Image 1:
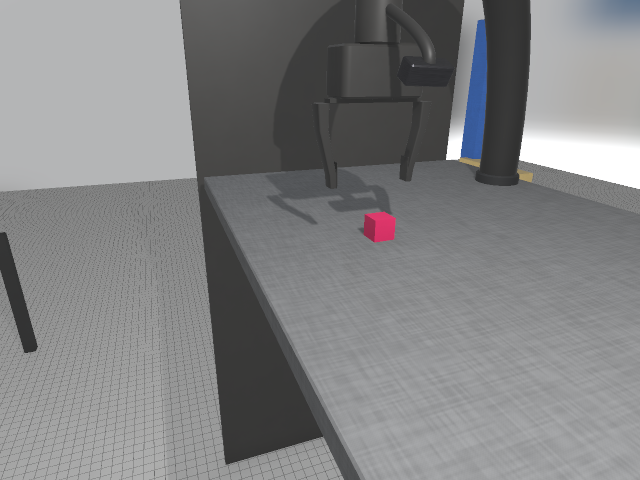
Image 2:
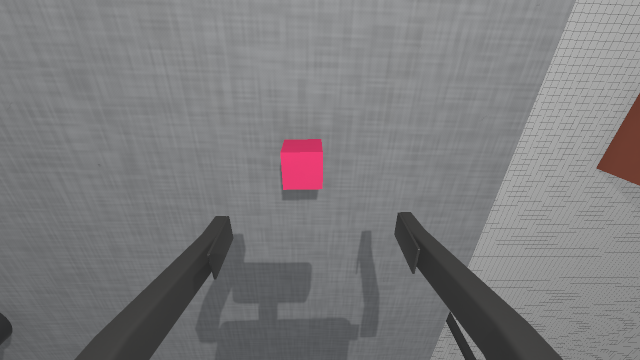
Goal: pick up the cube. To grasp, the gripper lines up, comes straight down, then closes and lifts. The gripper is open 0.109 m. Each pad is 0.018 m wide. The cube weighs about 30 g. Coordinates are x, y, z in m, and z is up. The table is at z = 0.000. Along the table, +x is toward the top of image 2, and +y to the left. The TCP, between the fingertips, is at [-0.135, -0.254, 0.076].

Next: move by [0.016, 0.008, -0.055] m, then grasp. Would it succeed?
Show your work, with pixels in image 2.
Open fingertips: [237, 170] and [368, 168]
Their height above the table: 0.021 m
Way in: clear.
The fingers overlap it by 0.011 m from their tips.
Width at the pads: 0.031 m
Once gripped, the pads press on it head-on.
Weight: about 30 g
Center of mass: [302, 163], 0.003 m horizontally from the middle of where it's gripped
The pads can hold that.
Answer: Yes.

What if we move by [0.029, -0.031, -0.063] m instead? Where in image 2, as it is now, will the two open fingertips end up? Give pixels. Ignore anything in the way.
[284, 151] and [413, 149]

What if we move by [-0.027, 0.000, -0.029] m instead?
[247, 232] and [380, 229]

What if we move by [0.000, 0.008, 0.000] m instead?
[219, 227] and [384, 223]

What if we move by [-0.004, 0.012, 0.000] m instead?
[213, 231] and [377, 228]

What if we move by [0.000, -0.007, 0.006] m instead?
[240, 233] and [409, 229]

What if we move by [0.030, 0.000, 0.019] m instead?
[212, 203] and [413, 199]

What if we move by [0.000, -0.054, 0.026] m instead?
[313, 253] and [499, 248]

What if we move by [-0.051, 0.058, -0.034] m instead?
[184, 251] and [310, 248]
